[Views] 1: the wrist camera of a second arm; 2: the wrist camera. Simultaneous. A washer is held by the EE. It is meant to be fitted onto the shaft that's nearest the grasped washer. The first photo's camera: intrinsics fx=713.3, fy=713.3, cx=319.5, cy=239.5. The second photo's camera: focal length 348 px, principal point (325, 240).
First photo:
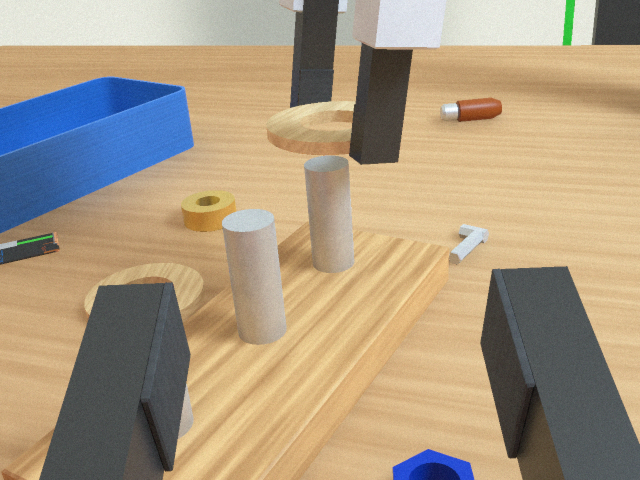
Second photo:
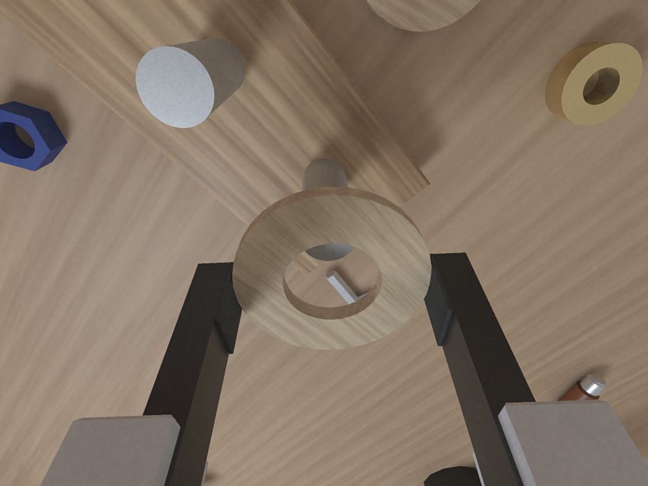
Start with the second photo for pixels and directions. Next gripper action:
Shift the washer 5.0 mm toward the viewer. Then guide it straight on.
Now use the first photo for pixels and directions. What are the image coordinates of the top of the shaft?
(326, 163)
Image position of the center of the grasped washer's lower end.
(334, 132)
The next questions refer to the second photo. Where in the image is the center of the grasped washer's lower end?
(331, 272)
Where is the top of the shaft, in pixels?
(328, 236)
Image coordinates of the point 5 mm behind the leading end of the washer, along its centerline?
(332, 283)
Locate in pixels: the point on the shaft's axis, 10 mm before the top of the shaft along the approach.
(330, 253)
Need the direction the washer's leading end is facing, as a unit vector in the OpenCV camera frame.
[-0.04, -0.55, 0.83]
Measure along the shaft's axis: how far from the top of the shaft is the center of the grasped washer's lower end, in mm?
13.9 mm
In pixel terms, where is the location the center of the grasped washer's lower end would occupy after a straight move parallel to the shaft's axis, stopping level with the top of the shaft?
(329, 248)
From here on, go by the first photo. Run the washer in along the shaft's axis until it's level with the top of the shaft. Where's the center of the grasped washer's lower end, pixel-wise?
(336, 161)
